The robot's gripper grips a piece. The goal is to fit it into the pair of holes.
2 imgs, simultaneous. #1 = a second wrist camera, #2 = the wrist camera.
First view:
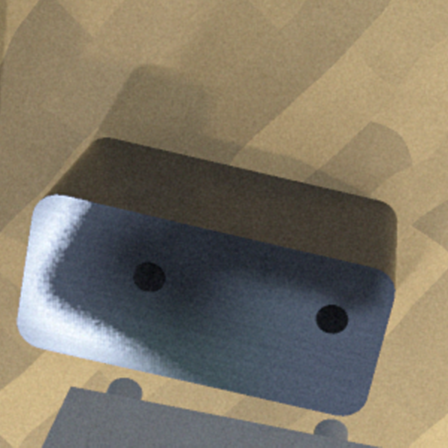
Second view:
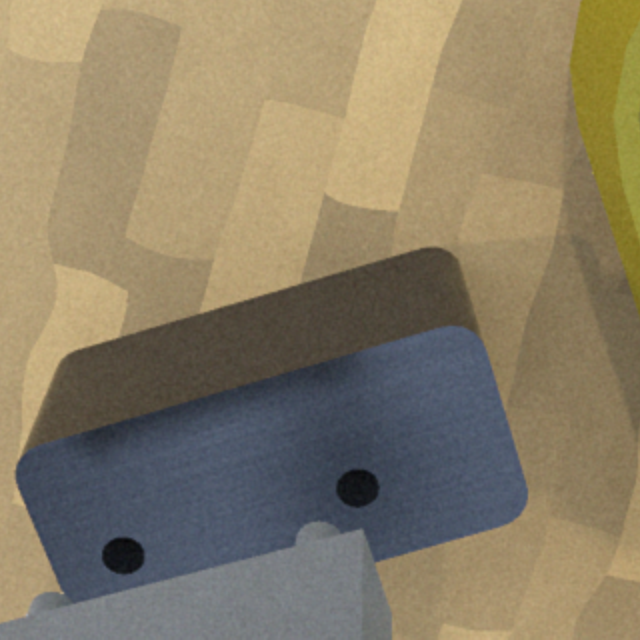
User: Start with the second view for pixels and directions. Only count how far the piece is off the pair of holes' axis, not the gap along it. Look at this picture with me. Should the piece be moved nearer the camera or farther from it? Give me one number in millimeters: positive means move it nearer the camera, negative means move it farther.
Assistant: -5 mm
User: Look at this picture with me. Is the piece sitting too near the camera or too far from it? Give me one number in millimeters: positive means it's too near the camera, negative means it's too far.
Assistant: +5 mm
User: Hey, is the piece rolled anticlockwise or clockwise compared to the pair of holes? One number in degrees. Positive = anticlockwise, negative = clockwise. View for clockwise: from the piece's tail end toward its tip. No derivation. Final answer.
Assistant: 0.0
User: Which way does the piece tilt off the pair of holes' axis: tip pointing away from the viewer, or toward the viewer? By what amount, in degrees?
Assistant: 1.1° toward
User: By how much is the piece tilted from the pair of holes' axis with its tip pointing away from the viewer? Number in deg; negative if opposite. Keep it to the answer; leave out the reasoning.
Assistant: -1.1
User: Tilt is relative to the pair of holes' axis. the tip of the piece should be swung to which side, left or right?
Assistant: left
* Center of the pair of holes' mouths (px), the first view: (240, 298)
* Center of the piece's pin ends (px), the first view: (229, 410)
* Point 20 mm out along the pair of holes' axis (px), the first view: (214, 379)
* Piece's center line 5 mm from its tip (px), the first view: (224, 435)
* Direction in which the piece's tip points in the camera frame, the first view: [0.00, -0.30, 0.95]
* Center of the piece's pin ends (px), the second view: (185, 573)
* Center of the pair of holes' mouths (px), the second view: (240, 522)
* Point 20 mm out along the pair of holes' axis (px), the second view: (230, 639)
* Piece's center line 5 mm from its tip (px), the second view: (178, 606)
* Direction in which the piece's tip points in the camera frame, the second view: [0.00, -0.30, 0.95]
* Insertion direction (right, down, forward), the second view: [-0.04, -0.29, 0.96]
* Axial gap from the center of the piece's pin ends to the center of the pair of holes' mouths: 17 mm
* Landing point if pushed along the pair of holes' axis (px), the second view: (199, 480)
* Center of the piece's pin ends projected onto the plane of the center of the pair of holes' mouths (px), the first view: (249, 339)
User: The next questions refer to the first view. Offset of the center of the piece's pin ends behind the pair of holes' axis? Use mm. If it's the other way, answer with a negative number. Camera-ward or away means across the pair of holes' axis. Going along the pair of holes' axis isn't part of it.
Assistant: 6
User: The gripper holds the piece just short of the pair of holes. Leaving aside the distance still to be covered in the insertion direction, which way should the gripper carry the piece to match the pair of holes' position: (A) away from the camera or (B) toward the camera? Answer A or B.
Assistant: B
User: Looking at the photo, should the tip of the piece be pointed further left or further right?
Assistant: It should be pointed further right.
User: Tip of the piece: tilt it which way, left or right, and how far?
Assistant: 2.6° to the right
